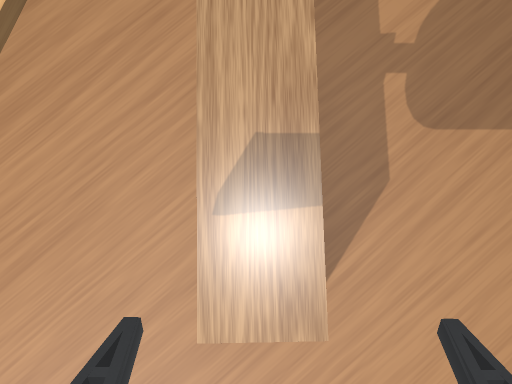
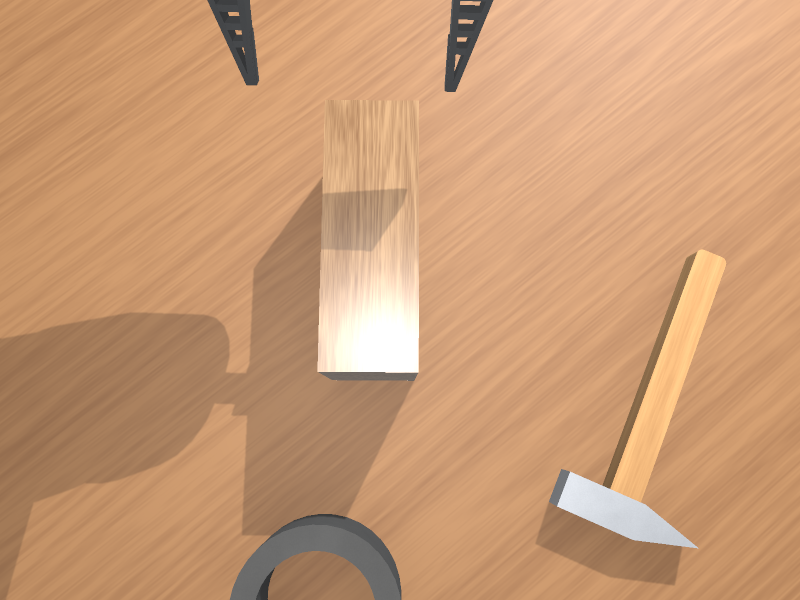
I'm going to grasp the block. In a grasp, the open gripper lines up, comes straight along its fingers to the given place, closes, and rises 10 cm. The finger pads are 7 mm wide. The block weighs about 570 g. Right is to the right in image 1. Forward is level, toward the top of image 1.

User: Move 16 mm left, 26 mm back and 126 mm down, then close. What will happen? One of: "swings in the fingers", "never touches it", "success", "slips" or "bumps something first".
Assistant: never touches it

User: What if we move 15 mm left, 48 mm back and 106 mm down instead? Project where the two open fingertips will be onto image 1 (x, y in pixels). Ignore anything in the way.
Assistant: (161, 381) and (342, 382)

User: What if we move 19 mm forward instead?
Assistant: (144, 270) and (435, 271)

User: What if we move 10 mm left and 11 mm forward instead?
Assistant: (114, 292) and (408, 293)

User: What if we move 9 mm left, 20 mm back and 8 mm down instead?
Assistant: (122, 377) and (409, 379)

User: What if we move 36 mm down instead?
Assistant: (164, 311) and (405, 312)

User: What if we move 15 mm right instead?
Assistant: (185, 324) and (483, 325)

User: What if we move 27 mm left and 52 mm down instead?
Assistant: (115, 306) and (336, 307)

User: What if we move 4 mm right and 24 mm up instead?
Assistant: (135, 336) and (484, 338)
